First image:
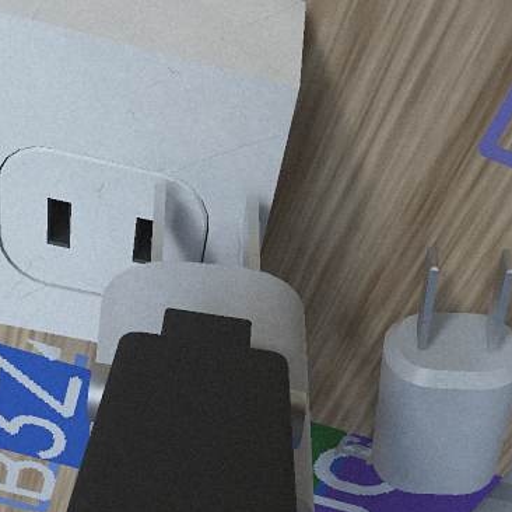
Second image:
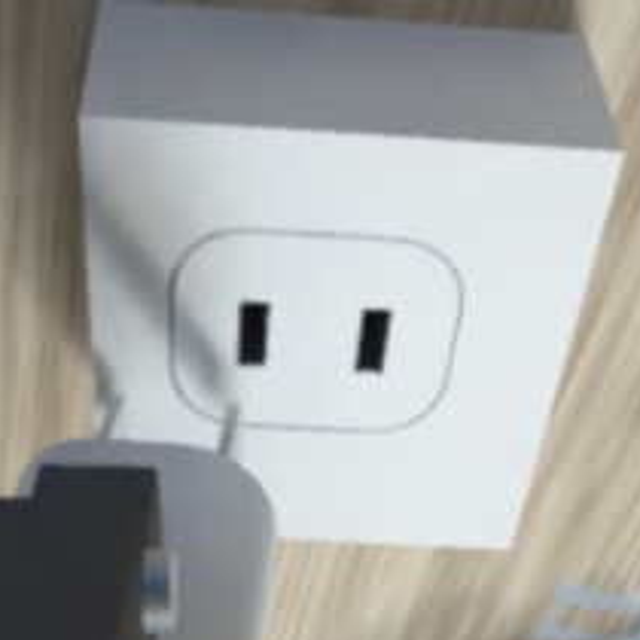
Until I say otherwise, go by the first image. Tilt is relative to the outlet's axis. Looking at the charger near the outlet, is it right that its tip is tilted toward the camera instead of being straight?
Yes

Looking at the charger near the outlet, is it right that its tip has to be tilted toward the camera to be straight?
No

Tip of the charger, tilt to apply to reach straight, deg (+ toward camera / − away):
-8°

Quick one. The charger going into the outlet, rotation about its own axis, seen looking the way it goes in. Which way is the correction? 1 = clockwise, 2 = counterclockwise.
1

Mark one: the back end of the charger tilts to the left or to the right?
right

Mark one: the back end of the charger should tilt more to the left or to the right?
left

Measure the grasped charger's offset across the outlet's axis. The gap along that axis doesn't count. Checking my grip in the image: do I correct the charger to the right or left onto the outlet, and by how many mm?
Left, 13 mm

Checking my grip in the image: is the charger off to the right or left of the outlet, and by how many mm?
Right, 13 mm

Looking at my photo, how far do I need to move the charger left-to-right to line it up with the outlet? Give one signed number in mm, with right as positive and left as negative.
-13 mm

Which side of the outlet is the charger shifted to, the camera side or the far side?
The camera side, 11 mm.
